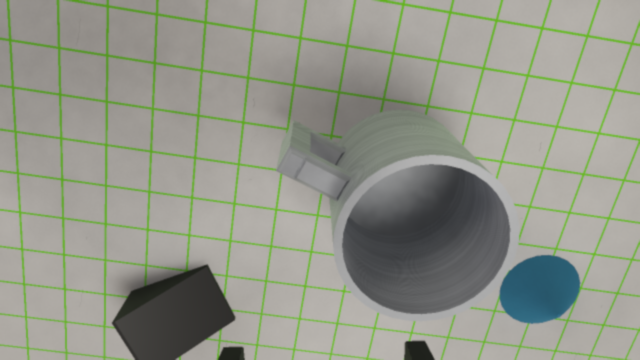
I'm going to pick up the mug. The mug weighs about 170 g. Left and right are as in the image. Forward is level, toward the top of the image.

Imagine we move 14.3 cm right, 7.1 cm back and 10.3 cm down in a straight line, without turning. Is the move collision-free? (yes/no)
yes
